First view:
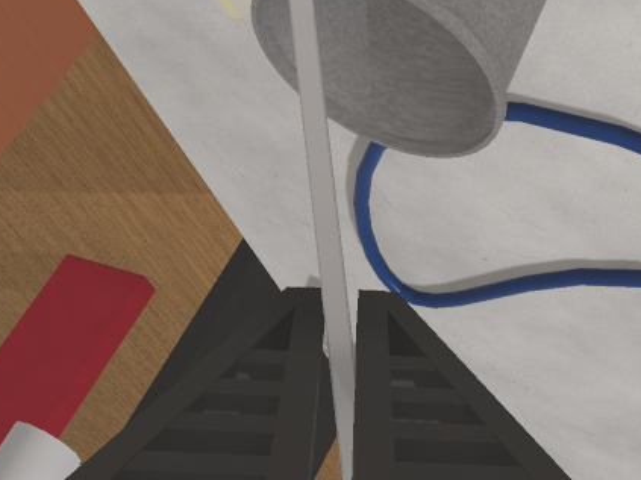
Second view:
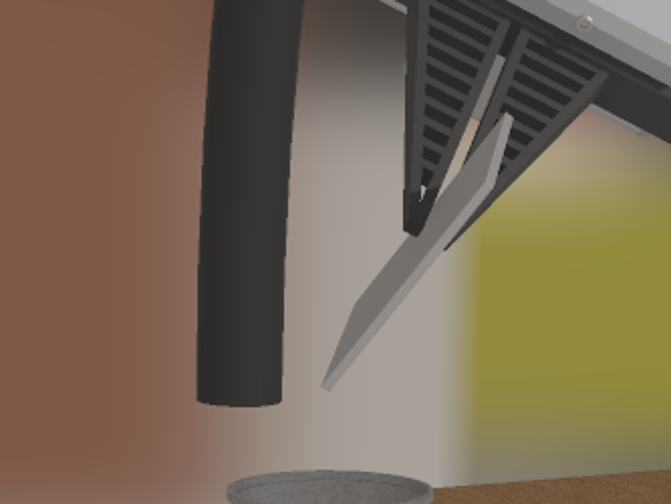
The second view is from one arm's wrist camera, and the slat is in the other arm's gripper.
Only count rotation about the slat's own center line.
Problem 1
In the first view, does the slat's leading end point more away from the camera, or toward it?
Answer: away

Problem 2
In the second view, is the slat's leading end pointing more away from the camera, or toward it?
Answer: toward

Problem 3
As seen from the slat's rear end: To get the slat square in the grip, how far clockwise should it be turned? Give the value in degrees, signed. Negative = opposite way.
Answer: 10.1
